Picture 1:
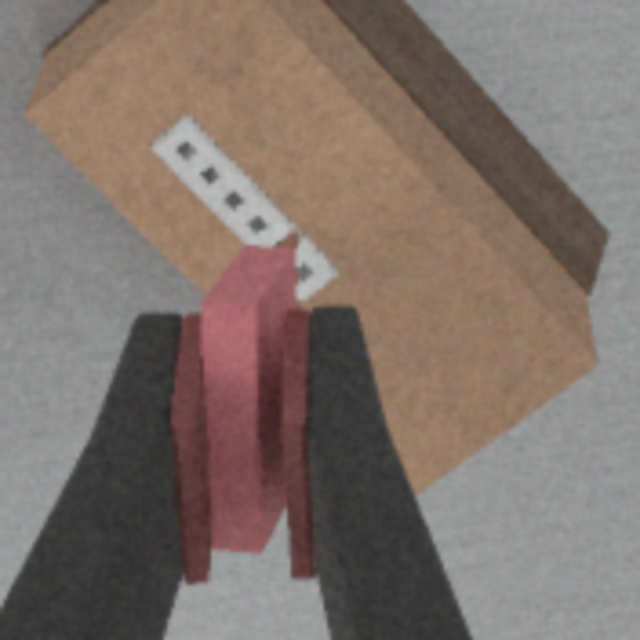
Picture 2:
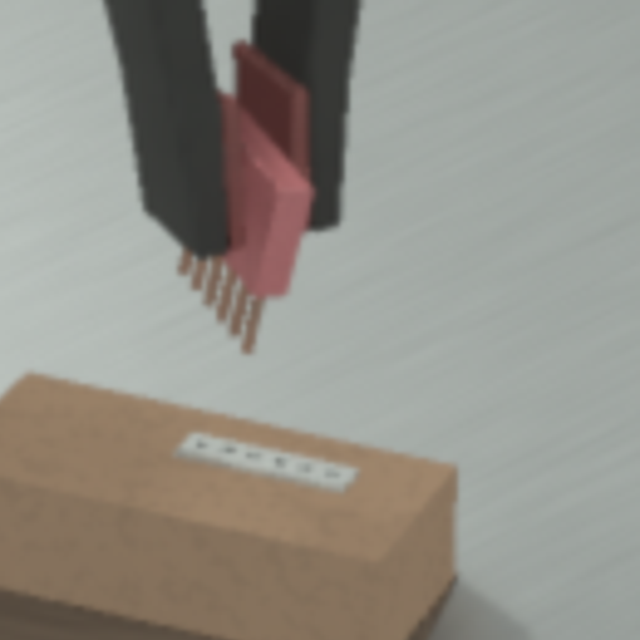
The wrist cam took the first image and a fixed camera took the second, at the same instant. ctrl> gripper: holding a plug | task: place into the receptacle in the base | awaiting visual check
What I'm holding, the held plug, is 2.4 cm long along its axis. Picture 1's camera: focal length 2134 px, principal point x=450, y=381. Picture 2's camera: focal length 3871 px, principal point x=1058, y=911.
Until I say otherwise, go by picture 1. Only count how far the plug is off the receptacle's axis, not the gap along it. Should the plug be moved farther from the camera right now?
No

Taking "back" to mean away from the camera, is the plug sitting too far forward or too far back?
too far back

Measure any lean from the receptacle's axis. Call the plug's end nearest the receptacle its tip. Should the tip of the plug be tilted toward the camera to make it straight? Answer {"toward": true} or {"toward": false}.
{"toward": true}

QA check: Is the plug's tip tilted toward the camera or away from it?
The tip is tilted 6° away from the camera.

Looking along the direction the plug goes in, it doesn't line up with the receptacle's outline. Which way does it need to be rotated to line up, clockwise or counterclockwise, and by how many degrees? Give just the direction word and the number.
counterclockwise 40

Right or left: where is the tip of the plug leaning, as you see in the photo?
right

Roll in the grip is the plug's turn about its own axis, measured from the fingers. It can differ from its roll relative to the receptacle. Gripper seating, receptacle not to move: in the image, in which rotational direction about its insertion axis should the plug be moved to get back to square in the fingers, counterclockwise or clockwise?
Counterclockwise

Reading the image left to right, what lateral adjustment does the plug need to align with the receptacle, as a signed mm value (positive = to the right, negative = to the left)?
-6 mm
